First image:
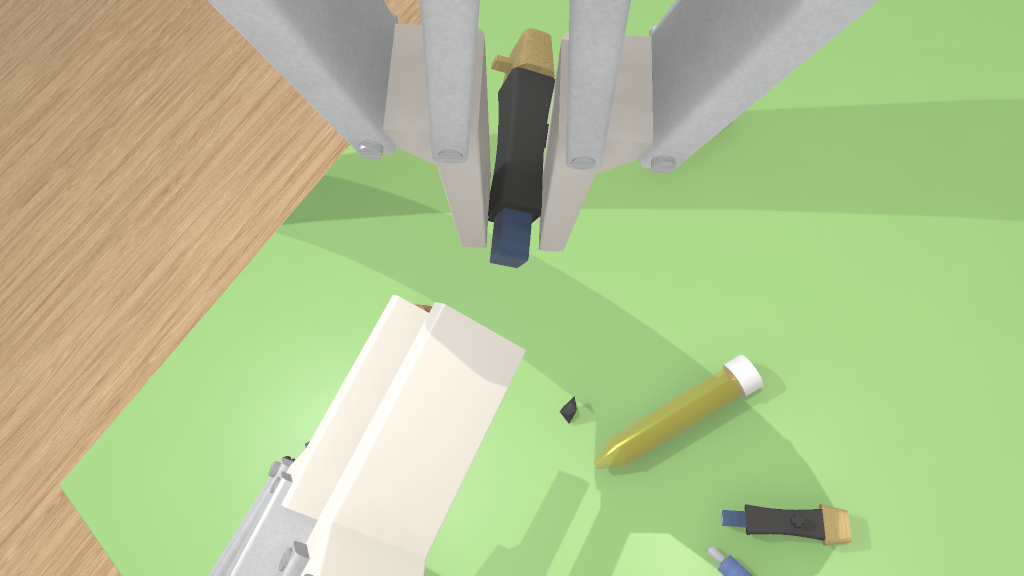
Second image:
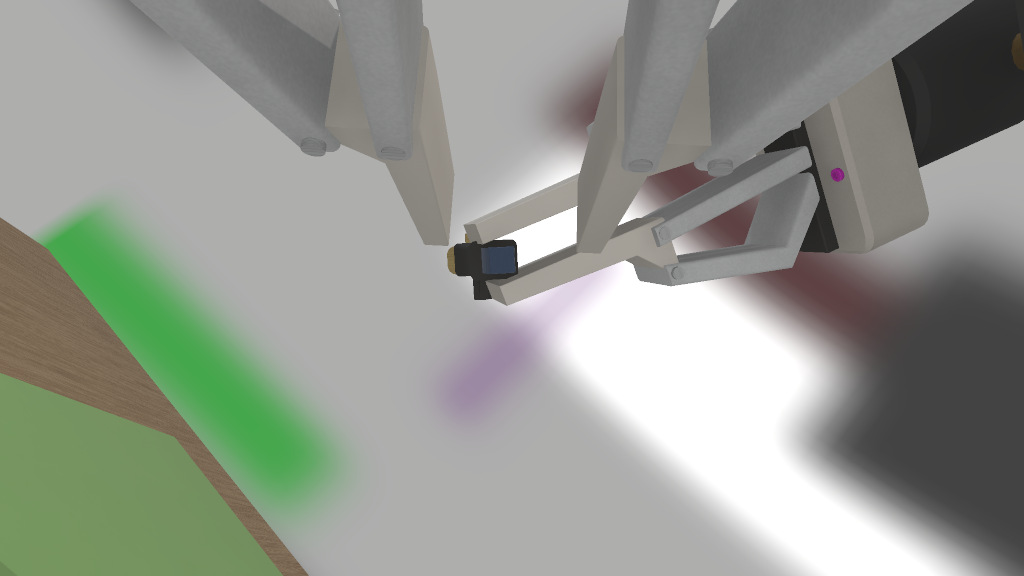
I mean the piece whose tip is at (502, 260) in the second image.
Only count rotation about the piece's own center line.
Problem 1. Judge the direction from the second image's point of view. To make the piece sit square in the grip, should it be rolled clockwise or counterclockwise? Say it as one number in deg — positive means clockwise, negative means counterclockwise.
-19
